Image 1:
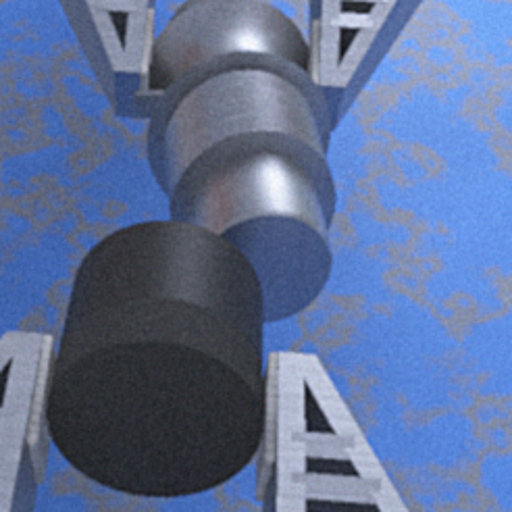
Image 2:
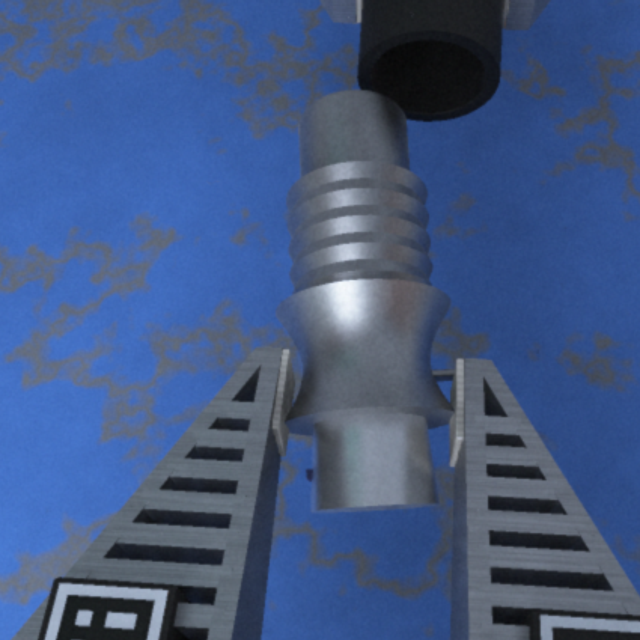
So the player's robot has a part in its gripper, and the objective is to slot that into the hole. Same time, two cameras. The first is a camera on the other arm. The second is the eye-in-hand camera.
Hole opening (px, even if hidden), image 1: (167, 303)
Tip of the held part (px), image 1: (264, 272)
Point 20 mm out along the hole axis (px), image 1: (175, 227)
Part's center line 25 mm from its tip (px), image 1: (246, 182)
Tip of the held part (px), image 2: (352, 122)
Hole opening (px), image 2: (428, 80)
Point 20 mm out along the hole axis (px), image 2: (422, 178)
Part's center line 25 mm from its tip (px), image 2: (359, 245)
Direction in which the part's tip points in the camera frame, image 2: [-0.06, -0.99, 0.12]
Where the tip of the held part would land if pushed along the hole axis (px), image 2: (355, 77)
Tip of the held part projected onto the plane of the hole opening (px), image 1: (264, 310)
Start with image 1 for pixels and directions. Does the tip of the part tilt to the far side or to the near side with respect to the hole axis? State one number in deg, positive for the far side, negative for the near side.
+1
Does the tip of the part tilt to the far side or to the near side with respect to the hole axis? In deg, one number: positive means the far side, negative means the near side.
+1
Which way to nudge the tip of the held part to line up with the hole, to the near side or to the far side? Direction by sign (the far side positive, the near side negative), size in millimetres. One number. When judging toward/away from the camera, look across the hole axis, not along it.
-0.6
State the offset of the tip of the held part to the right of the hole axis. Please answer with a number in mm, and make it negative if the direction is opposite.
+14.2
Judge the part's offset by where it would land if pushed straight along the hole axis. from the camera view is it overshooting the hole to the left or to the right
to the right
